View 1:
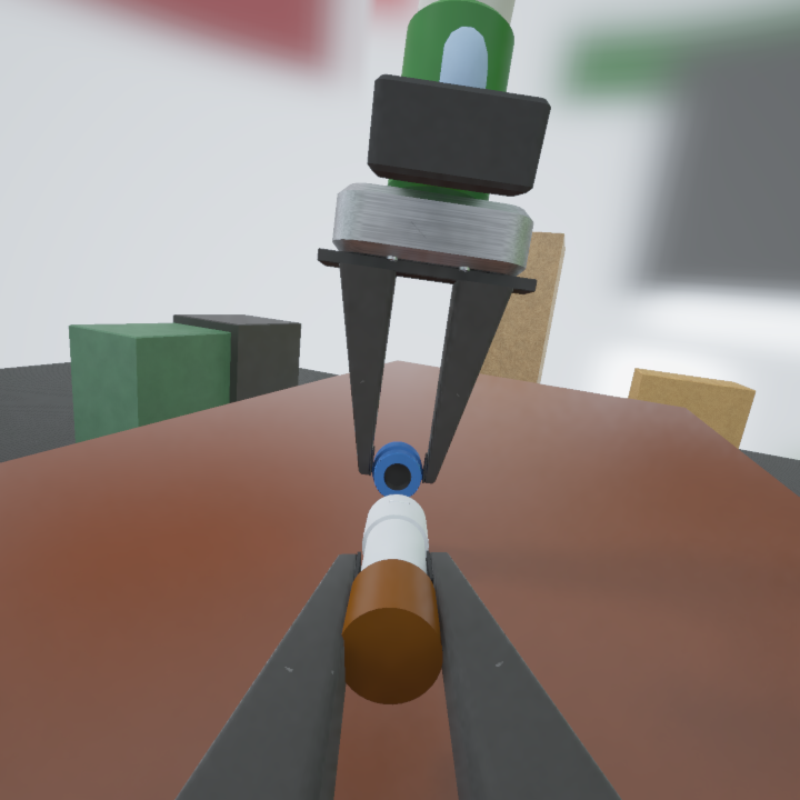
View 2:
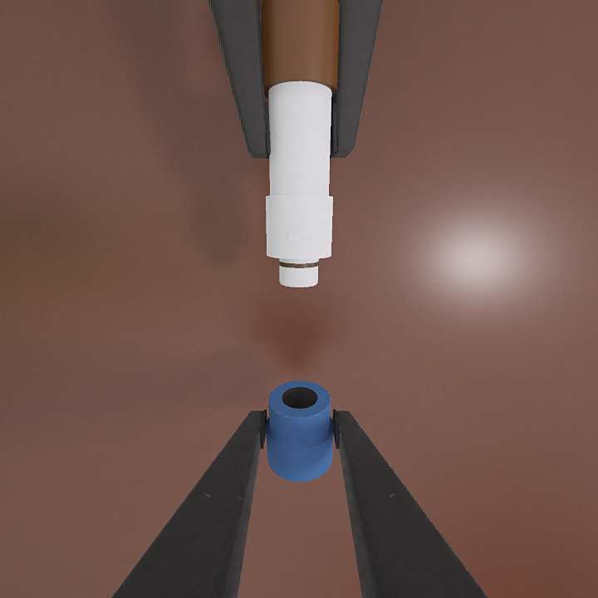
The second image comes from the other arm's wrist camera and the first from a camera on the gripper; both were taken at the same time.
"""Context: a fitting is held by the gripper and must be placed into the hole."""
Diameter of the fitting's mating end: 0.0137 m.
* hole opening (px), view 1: (397, 476)
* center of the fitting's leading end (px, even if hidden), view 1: (397, 512)
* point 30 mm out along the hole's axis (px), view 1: (397, 493)
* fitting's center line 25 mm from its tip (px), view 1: (395, 540)
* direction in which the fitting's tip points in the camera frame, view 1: [0.01, -0.13, 0.99]
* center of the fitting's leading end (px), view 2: (298, 283)
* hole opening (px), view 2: (299, 397)
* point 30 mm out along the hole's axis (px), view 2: (299, 327)
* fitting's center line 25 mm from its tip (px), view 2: (299, 211)
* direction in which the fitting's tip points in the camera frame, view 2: [-0.01, 0.97, 0.25]
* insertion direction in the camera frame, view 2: [0.00, 0.95, 0.32]
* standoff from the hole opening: 45.7 mm
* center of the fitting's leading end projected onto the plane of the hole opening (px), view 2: (299, 391)
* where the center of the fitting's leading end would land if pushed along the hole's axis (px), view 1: (396, 484)
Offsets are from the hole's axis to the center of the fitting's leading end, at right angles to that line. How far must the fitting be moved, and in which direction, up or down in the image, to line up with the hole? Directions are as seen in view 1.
3.7 mm up
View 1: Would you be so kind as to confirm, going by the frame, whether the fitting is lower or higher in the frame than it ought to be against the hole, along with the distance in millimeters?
Lower, 3.7 mm
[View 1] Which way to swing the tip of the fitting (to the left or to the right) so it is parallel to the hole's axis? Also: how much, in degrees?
1° left
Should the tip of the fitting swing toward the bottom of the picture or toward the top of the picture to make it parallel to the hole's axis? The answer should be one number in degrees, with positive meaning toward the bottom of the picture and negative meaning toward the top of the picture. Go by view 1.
+4
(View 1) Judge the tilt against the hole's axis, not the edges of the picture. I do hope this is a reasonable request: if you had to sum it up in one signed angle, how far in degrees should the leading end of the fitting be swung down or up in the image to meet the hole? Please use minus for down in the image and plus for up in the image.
-4°
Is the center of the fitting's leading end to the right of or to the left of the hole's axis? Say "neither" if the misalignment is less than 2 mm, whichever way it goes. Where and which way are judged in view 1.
neither
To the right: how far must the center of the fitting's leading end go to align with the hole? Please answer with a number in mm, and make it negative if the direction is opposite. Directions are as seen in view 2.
+0.2
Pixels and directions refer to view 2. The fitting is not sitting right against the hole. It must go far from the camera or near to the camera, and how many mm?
Near to the camera, by 3.7 mm.
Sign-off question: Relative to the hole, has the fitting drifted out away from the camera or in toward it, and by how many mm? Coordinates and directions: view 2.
Out away from the camera, 3.7 mm
